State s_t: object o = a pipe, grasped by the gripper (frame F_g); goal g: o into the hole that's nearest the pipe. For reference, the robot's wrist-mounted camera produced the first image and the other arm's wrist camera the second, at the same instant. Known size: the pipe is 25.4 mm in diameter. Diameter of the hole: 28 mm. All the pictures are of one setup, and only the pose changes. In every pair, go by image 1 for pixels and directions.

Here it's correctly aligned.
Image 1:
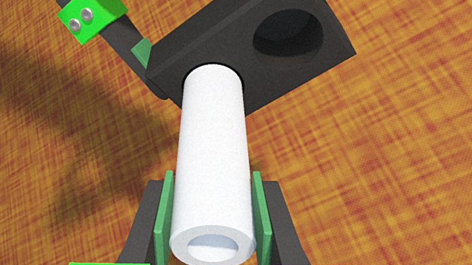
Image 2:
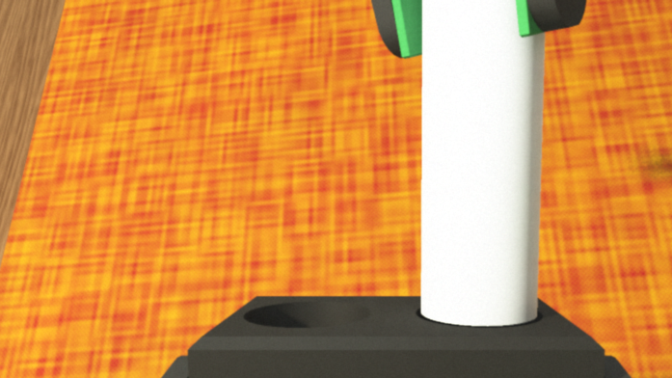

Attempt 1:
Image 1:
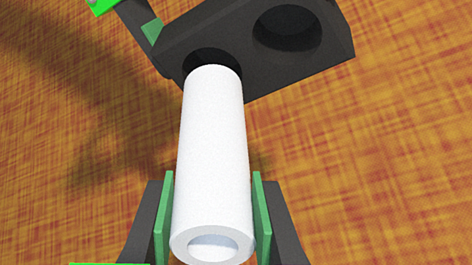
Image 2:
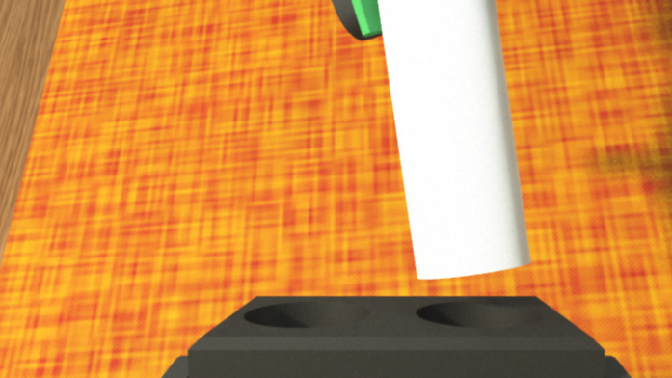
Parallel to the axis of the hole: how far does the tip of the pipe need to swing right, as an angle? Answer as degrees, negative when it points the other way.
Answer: 9
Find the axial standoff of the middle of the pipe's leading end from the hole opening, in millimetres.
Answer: 9.4 mm

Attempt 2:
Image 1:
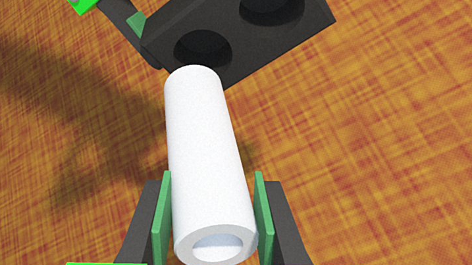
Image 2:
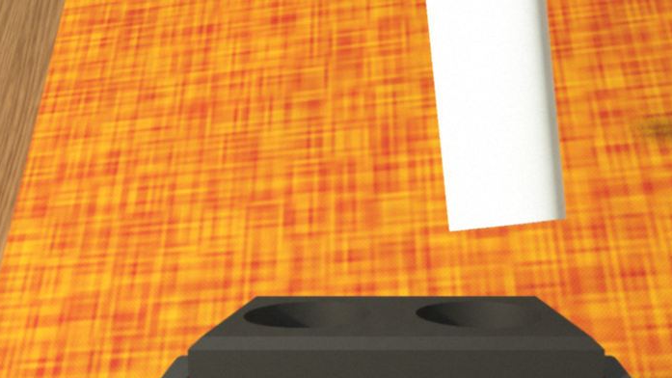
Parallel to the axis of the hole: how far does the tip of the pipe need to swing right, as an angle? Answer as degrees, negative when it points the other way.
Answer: 8
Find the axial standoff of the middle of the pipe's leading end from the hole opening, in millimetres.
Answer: 19.5 mm

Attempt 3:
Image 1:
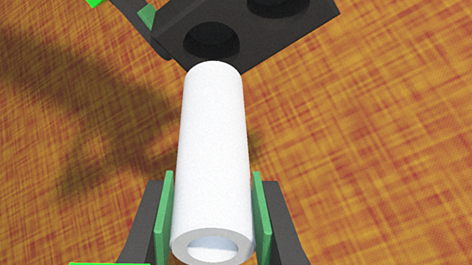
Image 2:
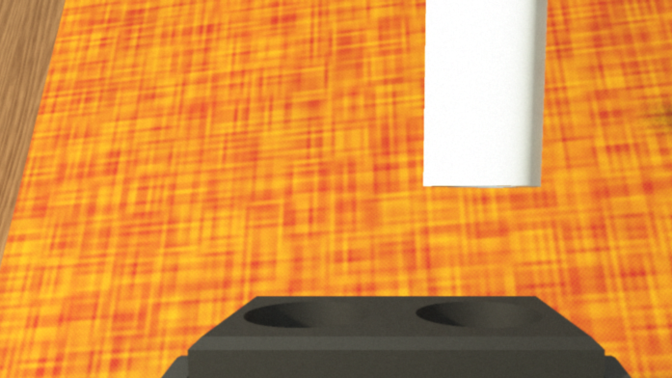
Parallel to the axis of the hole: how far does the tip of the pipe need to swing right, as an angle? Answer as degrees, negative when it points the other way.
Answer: 0
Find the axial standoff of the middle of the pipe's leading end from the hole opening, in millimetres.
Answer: 28.0 mm
